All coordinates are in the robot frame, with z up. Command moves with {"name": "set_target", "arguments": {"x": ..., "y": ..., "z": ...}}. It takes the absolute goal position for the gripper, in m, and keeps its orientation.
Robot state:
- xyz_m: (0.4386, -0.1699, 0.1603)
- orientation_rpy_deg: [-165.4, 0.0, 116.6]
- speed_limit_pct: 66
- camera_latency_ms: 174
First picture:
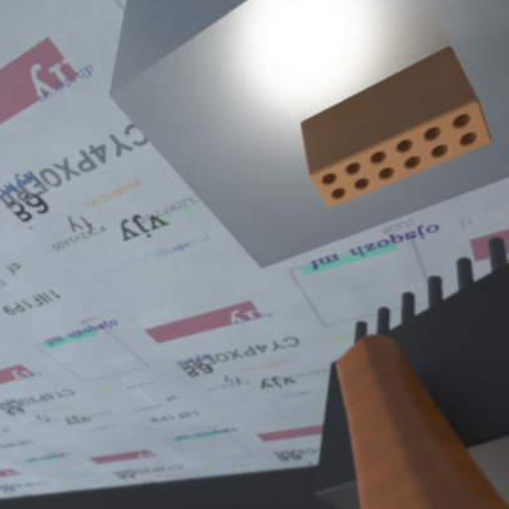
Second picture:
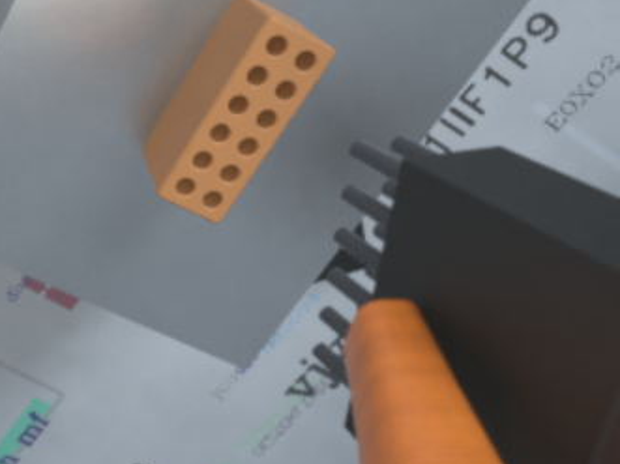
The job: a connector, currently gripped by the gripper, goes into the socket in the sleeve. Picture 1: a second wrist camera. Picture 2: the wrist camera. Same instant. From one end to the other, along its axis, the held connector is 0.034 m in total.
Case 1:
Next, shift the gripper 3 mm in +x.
{"name": "set_target", "arguments": {"x": 0.4416, "y": -0.1699, "z": 0.1603}}
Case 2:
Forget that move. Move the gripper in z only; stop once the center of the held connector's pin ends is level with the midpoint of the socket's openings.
{"name": "set_target", "arguments": {"x": 0.4386, "y": -0.1699, "z": 0.1232}}
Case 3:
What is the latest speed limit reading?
66%
